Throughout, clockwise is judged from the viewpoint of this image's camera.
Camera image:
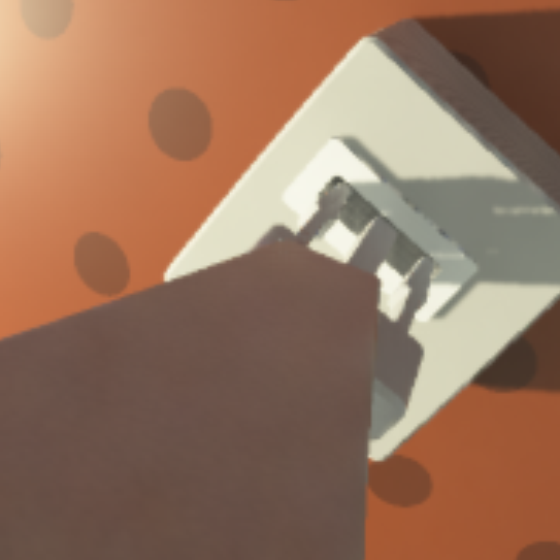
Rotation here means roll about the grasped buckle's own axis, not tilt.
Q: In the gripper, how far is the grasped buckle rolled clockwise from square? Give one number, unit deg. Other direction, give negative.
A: +23
